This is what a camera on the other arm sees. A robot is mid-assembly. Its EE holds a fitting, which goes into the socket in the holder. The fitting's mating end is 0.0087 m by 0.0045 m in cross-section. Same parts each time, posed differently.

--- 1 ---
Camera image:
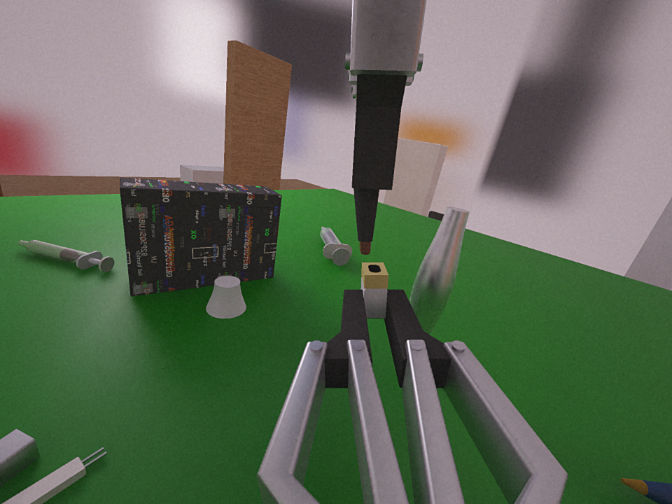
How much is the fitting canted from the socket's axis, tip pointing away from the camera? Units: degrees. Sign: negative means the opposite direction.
-11

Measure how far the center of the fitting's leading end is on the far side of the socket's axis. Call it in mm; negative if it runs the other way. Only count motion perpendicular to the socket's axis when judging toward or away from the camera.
-4.9

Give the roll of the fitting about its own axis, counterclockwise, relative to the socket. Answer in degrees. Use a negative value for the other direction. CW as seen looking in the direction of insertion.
+3
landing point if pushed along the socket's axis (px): (364, 272)
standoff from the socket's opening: 9.3 mm

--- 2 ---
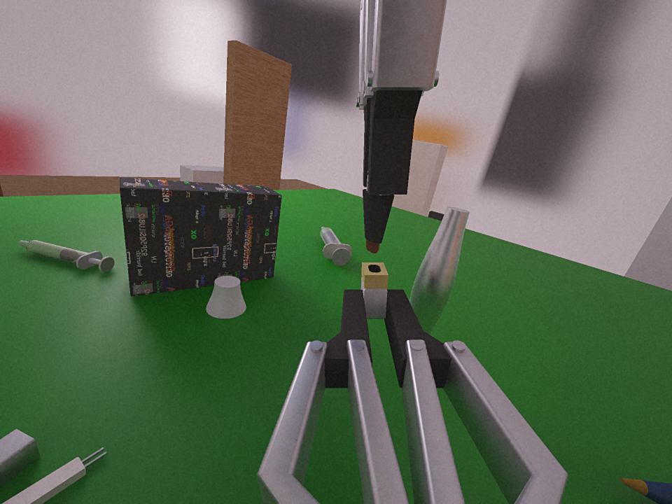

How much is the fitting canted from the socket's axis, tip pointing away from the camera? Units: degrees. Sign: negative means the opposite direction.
0

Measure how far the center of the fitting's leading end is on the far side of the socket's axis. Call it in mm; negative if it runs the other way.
+8.5

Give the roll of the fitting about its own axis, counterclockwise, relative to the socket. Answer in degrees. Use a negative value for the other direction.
+25
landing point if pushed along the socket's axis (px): (371, 261)
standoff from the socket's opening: 5.8 mm

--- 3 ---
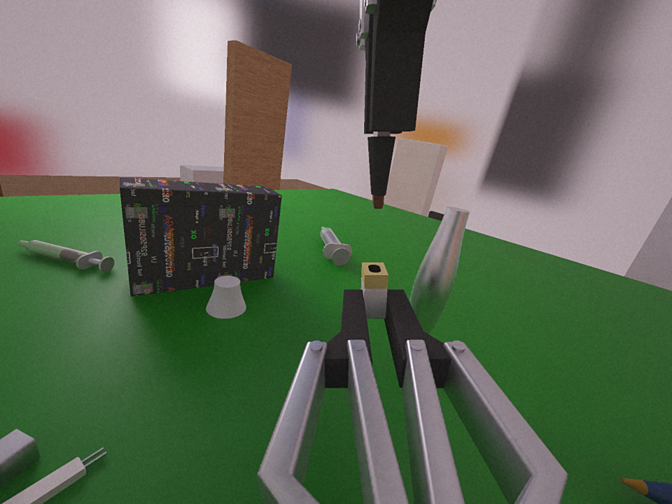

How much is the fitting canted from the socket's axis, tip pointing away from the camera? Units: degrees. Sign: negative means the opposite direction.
0

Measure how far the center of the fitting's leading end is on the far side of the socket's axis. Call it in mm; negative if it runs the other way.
0.0

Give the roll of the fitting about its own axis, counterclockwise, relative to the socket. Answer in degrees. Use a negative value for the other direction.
0
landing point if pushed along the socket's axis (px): (374, 268)
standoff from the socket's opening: 29.3 mm

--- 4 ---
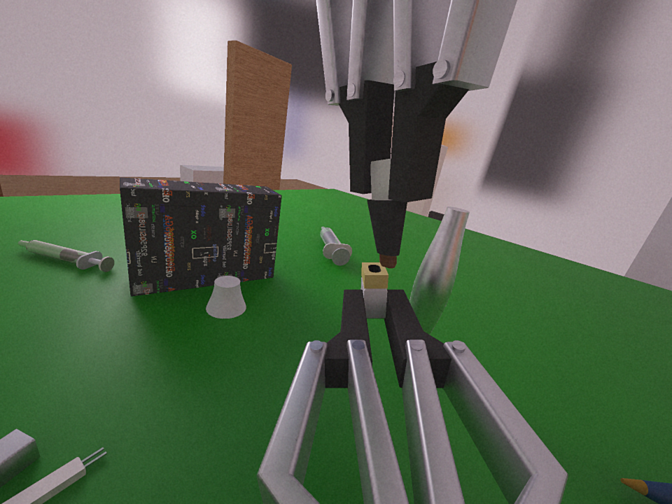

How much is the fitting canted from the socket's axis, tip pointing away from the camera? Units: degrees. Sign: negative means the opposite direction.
-6

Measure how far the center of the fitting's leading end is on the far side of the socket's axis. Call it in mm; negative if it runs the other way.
-9.2

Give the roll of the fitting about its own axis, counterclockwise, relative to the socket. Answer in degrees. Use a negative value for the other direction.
+34
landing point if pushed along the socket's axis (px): (387, 277)
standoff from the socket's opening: 5.5 mm

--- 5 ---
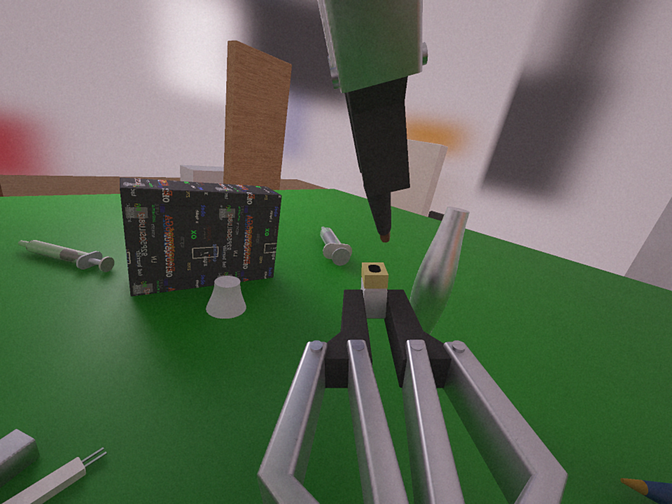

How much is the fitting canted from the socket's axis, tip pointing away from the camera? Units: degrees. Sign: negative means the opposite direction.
+19

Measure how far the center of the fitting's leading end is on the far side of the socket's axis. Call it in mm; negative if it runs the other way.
+1.1

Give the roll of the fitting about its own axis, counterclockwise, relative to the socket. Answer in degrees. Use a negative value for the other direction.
-12
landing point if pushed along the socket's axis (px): (383, 268)
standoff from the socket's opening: 15.0 mm

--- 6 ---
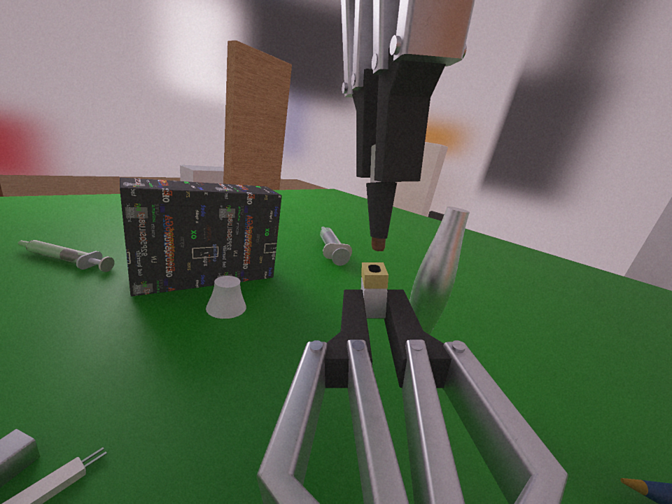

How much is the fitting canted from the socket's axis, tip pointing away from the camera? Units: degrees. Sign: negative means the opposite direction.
-9

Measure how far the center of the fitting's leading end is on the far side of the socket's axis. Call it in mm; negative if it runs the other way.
-6.1

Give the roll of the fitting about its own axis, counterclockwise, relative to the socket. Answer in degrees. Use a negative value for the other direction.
+14
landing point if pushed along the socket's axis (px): (376, 273)
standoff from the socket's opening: 11.7 mm
